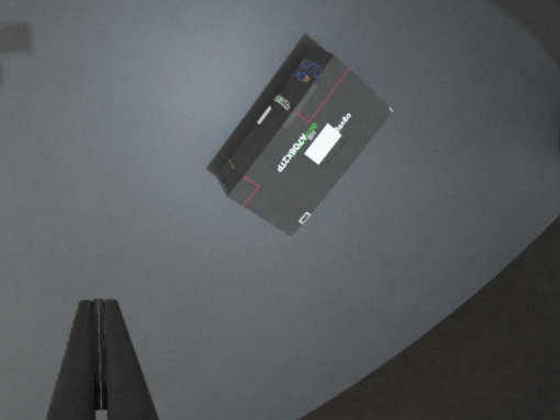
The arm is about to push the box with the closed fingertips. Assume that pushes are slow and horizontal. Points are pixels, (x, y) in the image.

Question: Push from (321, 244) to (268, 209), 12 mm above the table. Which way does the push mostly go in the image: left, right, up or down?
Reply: left

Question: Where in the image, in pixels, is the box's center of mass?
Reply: (304, 143)

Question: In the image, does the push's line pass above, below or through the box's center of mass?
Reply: Below it

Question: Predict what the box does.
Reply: It slides, and turns clockwise by about 20° (seen from above).
